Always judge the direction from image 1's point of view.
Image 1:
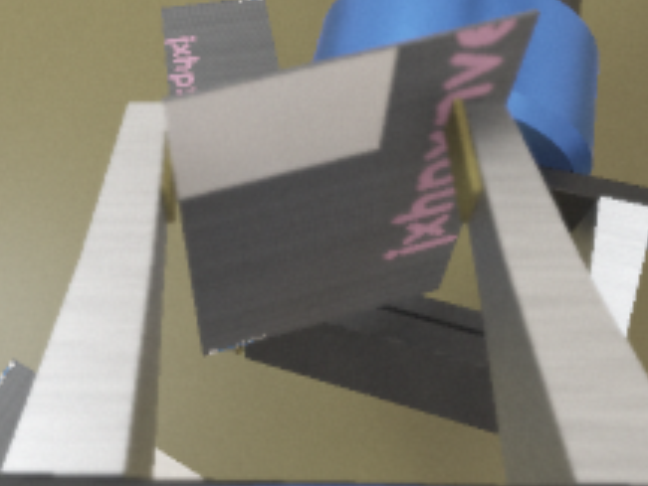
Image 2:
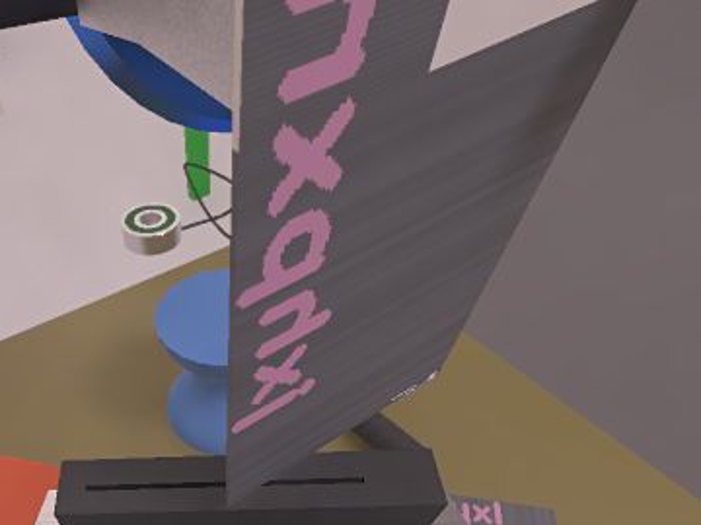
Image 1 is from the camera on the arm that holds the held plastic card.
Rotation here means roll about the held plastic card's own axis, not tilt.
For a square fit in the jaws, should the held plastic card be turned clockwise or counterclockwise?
Clockwise
